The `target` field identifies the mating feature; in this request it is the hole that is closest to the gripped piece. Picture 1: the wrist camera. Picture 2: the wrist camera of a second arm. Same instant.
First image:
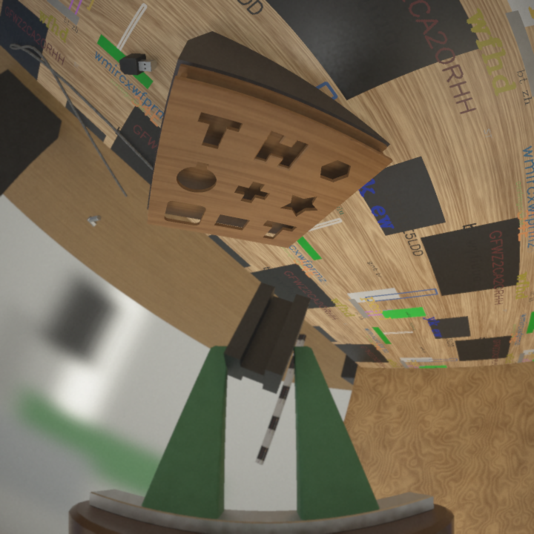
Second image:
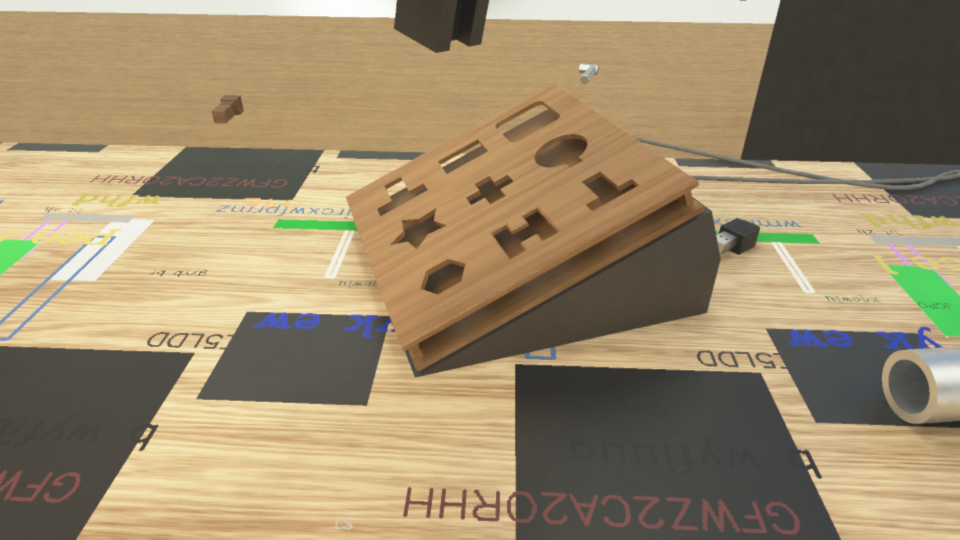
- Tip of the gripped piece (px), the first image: (282, 305)
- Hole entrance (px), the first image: (281, 152)
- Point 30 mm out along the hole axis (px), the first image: (284, 192)
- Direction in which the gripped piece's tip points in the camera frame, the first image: [0.36, -0.66, 0.66]
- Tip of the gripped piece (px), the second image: (437, 36)
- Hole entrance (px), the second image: (523, 231)
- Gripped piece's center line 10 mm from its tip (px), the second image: (441, 7)
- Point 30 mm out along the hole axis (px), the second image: (498, 175)
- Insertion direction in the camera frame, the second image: [0.37, 0.70, 0.62]
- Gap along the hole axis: 87 mm
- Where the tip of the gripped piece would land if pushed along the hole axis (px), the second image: (518, 222)
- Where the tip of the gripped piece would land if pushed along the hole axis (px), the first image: (273, 159)
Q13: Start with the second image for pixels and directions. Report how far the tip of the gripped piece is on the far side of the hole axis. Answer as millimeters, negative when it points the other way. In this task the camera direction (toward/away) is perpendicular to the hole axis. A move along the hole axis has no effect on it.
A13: 8
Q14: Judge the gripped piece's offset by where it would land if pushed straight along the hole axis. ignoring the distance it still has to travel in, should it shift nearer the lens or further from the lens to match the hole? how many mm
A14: nearer the lens, 8 mm
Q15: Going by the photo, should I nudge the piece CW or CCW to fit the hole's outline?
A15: Nudge it 26° CW.
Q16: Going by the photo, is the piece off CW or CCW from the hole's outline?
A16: It's off 26° CCW.
